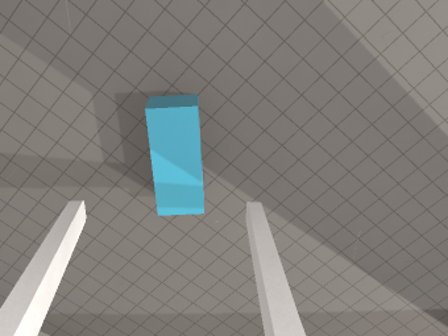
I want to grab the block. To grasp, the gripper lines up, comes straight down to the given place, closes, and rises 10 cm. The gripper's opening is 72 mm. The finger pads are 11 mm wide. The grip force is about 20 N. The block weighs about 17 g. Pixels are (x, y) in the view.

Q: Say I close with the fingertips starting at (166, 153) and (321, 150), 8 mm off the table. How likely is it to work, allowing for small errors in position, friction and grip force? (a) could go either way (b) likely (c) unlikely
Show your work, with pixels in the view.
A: Way in: a finger hits the block at (154, 170).
Answer: c
